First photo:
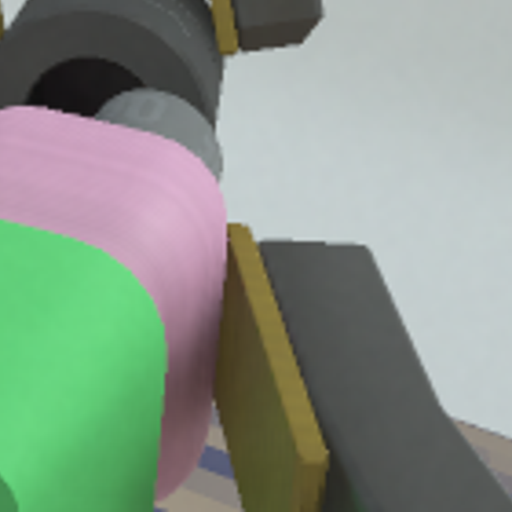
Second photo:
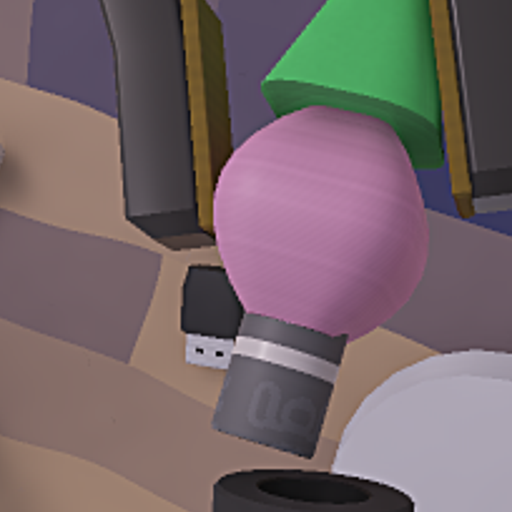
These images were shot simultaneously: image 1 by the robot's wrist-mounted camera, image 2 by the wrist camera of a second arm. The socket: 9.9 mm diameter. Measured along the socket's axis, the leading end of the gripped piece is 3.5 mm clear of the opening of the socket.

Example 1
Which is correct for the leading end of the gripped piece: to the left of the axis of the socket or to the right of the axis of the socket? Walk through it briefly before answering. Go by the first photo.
Tip at (156, 149), socket at (90, 126)
Gap along the axis ≈ 3.5 mm
Pushed straight in, it lands at (160, 136)
Its miss has a component of 69.7 px right
Scale that way ≈ 13.98 px/mm
Offset = 69.7 / 13.98 = 5.0 mm
=> right
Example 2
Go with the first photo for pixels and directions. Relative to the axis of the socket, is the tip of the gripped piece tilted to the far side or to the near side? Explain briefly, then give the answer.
Tip at (156, 149)
30 mm back along its center line: (21, 392)
If it were straight, that would be at (120, 299)
The difference has a component of 130.8 px to the far side
At about 17.24 px/mm, that's 130.8 / 17.24 = 7.6 mm
Its tail end leans asin(7.6 / 30) = 15° that way, so its tip points to the near side
=> near side
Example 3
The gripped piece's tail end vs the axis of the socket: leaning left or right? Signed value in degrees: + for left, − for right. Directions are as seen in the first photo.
7
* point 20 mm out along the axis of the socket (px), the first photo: (57, 210)
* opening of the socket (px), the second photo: (313, 489)
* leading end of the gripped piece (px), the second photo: (260, 444)
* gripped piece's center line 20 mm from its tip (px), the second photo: (322, 234)
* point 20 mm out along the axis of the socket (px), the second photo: (331, 266)
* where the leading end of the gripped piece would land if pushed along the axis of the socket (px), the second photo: (258, 482)
